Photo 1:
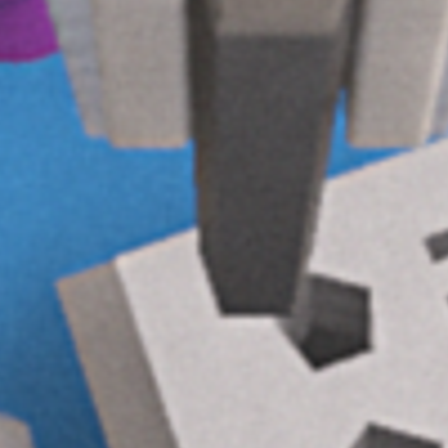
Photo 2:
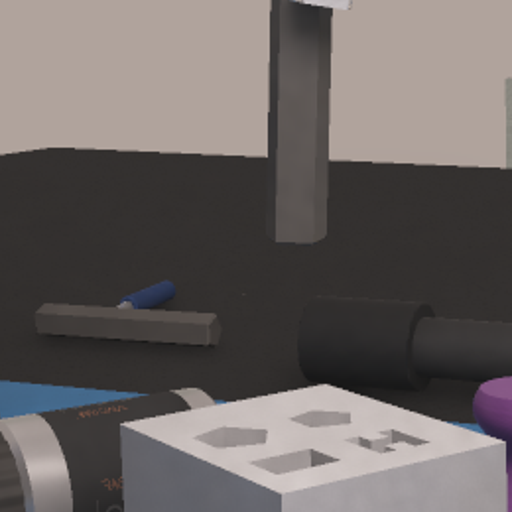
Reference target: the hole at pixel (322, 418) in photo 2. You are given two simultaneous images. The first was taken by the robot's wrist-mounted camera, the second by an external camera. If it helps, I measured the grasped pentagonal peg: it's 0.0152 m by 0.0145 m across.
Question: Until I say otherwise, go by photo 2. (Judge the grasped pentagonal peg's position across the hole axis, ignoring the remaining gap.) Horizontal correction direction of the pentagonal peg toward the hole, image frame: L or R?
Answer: R
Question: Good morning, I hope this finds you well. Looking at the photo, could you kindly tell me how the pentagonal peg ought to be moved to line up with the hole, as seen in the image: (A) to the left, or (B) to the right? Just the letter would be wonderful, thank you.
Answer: B
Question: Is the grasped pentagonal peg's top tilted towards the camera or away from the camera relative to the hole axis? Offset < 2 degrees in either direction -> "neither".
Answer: Towards
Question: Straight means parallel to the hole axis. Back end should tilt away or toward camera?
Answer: away
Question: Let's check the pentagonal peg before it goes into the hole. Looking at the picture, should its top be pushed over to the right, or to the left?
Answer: Left
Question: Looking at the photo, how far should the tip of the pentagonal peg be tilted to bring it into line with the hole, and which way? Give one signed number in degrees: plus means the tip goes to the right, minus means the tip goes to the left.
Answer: 2.9°
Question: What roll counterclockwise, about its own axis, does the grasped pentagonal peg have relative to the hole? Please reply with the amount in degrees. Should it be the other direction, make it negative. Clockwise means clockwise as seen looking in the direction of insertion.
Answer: -19.6
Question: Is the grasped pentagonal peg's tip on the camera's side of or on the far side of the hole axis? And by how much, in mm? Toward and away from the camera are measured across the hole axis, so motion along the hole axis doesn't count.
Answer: Far side, 8.2 mm
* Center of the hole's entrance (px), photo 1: x=328, y=320
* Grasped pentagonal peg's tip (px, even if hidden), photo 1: x=255, y=271
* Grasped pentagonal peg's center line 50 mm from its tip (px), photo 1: x=264, y=133
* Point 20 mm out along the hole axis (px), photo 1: x=327, y=290
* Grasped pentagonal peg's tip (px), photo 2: x=295, y=240
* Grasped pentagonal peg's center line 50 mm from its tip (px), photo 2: x=300, y=40
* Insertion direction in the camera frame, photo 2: [0.04, 0.99, 0.15]
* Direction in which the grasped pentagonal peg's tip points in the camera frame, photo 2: [-0.01, 0.98, 0.20]
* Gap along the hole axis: 43.8 mm
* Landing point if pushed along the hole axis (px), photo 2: x=300, y=410
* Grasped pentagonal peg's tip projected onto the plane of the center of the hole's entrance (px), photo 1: x=268, y=341
